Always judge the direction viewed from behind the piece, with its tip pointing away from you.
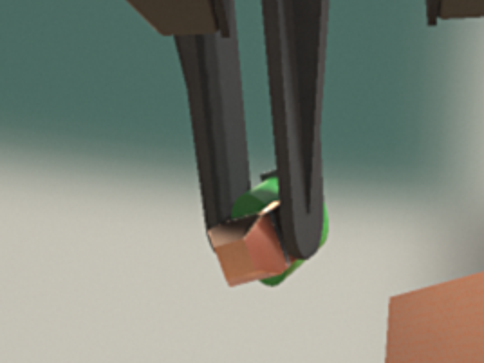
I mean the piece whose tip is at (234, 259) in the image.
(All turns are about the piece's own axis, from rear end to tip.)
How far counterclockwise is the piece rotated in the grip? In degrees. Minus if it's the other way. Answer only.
-15
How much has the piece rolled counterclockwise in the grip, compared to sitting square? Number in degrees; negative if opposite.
-15
